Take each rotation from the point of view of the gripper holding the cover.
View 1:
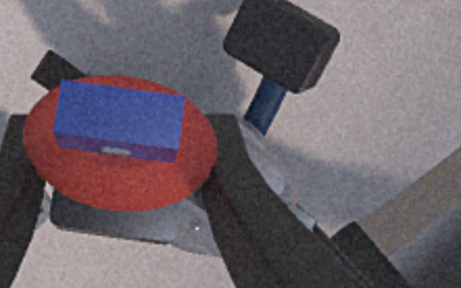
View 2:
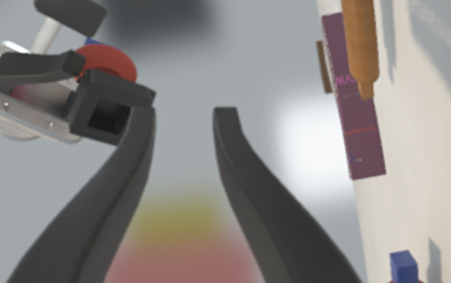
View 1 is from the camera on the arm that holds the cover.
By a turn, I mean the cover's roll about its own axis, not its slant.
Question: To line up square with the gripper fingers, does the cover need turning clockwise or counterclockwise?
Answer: Counterclockwise
